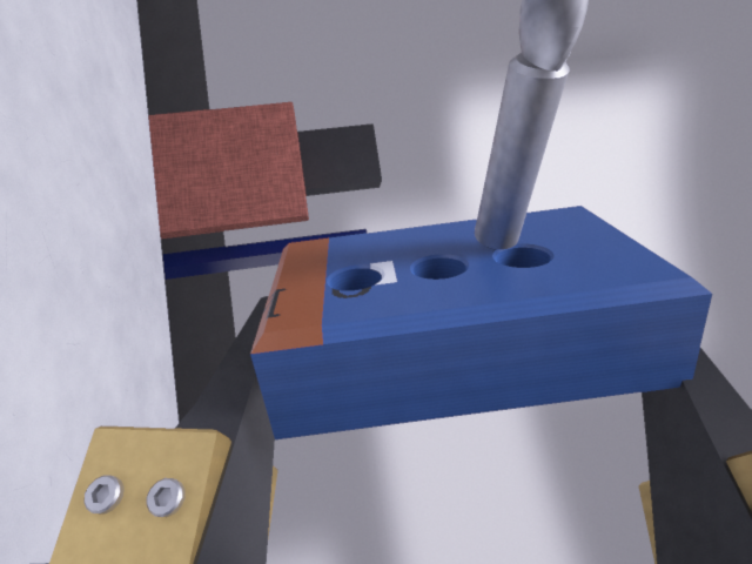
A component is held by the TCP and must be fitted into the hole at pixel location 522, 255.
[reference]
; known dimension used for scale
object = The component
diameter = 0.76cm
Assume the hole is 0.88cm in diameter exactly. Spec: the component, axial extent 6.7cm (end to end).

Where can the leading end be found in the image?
[495, 238]
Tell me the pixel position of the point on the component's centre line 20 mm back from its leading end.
[522, 132]
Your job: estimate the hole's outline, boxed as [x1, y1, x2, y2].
[495, 244, 550, 266]
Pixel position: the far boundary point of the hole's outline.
[522, 244]
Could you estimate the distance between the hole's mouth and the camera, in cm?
8.2 cm
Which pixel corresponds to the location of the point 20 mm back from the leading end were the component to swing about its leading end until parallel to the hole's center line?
[495, 118]
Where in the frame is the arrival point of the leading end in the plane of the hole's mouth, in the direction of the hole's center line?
[495, 246]
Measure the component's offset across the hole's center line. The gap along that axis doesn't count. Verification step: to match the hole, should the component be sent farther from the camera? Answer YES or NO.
NO
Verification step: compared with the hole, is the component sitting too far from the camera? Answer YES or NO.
YES
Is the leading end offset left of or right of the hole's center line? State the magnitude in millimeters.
4.5 mm left
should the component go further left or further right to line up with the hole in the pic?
further right
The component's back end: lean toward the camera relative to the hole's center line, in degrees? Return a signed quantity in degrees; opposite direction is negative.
18
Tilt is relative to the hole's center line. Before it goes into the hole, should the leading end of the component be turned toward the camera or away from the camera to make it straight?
toward
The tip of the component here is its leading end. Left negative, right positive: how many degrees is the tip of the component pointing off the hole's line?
-11°
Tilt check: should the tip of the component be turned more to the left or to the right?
right
